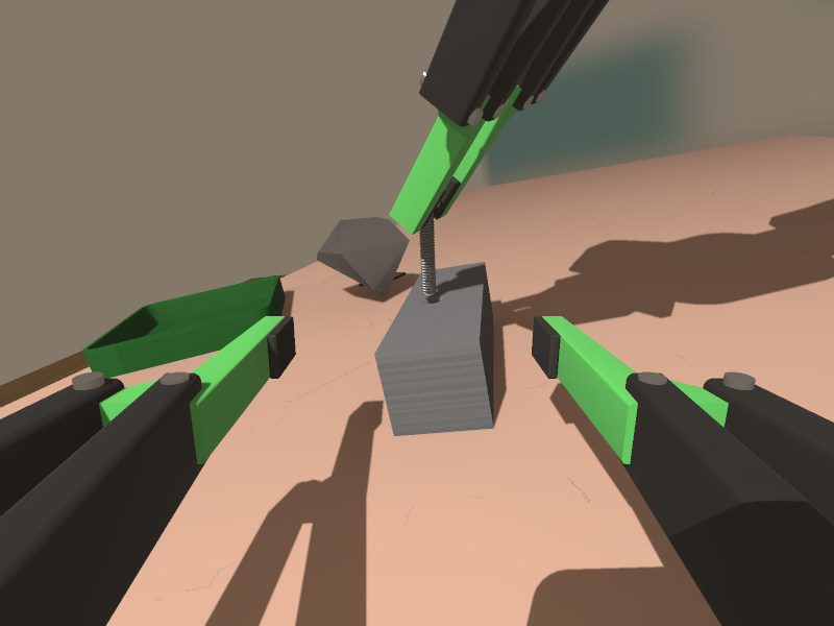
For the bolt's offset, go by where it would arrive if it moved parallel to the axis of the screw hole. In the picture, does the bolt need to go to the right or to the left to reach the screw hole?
It needs to go to the right.
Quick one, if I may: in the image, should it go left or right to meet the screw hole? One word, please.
right
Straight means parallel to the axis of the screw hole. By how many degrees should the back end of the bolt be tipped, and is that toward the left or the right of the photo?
7.8°, toward the left.
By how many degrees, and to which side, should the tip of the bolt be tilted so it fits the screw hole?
7.8° to the right
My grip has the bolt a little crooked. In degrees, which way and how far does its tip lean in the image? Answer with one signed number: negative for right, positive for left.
7.8°
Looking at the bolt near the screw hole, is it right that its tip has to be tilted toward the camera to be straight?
Yes
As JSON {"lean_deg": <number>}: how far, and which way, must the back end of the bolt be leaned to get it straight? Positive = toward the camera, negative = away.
{"lean_deg": -12.7}
